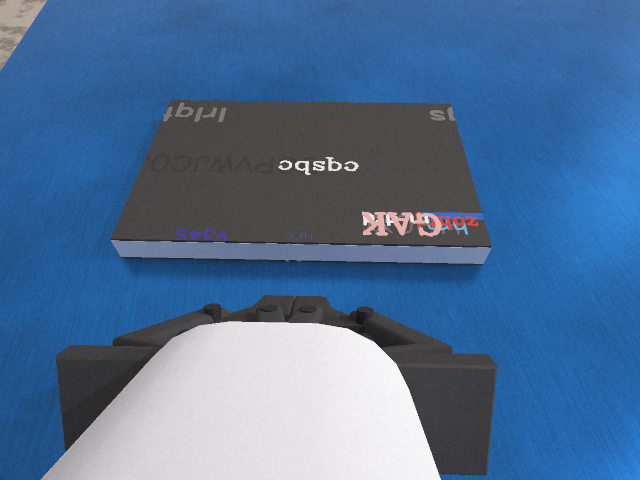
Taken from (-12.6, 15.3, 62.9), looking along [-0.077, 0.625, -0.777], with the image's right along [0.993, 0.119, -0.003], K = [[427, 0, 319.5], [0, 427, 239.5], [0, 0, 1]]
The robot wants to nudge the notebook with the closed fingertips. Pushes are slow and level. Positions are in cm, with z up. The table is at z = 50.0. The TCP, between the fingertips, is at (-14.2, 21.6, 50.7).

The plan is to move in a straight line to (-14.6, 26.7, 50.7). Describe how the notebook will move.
It slides along with almost no turn.

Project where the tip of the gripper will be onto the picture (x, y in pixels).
(304, 206)

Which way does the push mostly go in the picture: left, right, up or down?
up
